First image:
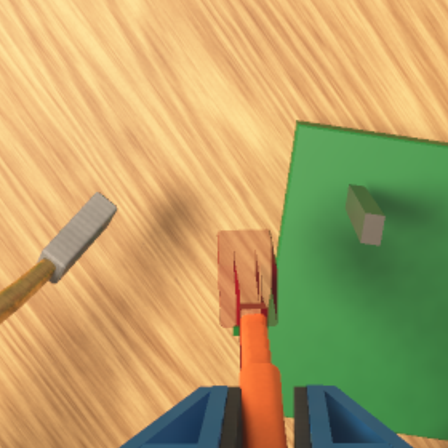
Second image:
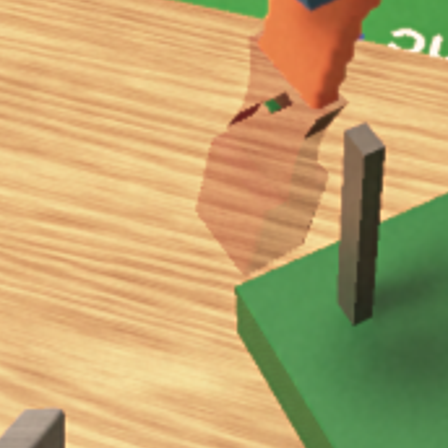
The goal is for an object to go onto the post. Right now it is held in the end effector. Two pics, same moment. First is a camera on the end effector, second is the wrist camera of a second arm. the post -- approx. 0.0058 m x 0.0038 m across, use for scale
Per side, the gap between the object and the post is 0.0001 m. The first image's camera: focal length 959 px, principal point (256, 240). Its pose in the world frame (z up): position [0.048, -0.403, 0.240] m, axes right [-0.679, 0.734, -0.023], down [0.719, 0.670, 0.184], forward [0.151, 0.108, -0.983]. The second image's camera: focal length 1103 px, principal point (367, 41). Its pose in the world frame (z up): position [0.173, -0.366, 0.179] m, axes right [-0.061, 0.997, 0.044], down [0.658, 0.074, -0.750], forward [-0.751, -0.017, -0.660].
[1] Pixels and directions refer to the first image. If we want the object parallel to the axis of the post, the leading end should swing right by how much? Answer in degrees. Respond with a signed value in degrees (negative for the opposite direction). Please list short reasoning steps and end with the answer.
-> Leading end at (244, 258)
50 mm back along its center line: (260, 402)
If it were straight, that would be at (231, 332)
The difference has a component of 28.0 px right
At about 7.16 px/mm, that's 28.0 / 7.16 = 3.9 mm
Its tail end leans asin(3.9 / 50) = 4° that way, so its leading end points left
Answer: 4
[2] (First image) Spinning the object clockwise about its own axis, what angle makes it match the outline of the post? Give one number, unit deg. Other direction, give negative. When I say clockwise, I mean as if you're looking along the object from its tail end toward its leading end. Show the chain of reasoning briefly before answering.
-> Across its leading end, its midline runs from (217, 259) to (270, 257)
Matched to the post, that would run from (218, 255) to (270, 261)
So it's rolled about 9° counterclockwise
Answer: 9
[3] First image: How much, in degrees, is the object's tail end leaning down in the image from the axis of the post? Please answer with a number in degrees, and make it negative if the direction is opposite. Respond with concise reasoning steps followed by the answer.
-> Leading end at (244, 258)
50 mm back along its center line: (260, 402)
If it were straight, that would be at (231, 332)
The difference has a component of 73.3 px down in the image
At about 6.86 px/mm, that's 73.3 / 6.86 = 10.7 mm
Its tail end leans asin(10.7 / 50) = 12° that way, so its leading end points up in the image
Answer: 12
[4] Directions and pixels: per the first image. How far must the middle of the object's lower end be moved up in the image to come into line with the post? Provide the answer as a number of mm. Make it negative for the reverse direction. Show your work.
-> Leading end at (244, 258), post at (372, 229)
Gap along the axis ≈ 2.5 mm
Pushed straight on, it lands at (244, 256)
Its miss has a component of 27.1 px down in the image
Scale that way ≈ 5.14 px/mm
Offset = 27.1 / 5.14 = 5.3 mm
Answer: 5.3
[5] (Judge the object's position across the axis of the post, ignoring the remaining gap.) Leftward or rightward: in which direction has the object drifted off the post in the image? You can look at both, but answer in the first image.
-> Leftward
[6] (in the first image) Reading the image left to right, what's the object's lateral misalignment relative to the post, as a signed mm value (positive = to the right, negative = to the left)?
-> -24.4 mm
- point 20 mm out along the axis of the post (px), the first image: (384, 249)
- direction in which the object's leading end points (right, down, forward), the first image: [-0.06, -0.39, 0.92]
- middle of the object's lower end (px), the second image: (249, 227)
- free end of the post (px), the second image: (365, 138)
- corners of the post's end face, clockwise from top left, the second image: (344, 130), (365, 121), (386, 146), (364, 155)
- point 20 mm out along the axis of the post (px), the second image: (371, 37)
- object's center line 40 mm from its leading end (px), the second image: (309, 33)
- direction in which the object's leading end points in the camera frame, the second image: [-0.24, 0.65, 0.72]
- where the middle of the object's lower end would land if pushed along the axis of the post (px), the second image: (249, 238)
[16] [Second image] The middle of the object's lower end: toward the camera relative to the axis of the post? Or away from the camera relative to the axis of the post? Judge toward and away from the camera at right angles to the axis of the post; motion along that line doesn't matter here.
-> toward
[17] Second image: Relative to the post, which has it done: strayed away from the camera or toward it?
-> toward
